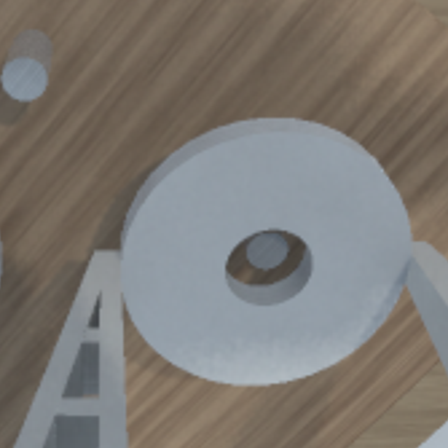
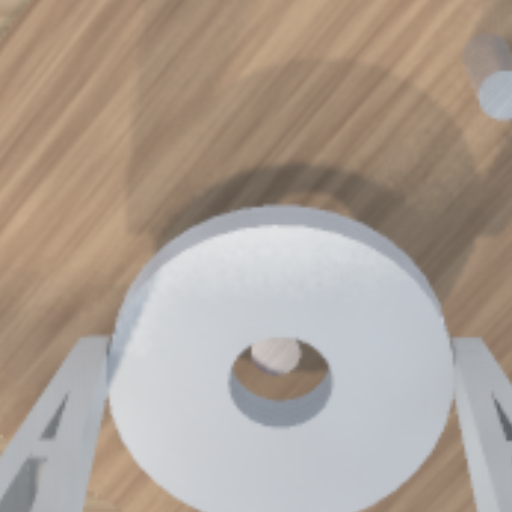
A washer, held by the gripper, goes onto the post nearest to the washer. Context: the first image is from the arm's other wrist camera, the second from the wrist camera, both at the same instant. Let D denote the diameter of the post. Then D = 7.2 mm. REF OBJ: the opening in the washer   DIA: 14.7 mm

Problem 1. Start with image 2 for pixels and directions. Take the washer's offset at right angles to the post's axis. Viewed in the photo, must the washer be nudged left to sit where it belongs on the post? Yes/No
Yes
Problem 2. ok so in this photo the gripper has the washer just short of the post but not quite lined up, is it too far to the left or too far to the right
too far to the right
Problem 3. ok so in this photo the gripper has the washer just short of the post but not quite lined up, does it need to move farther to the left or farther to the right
farther to the left
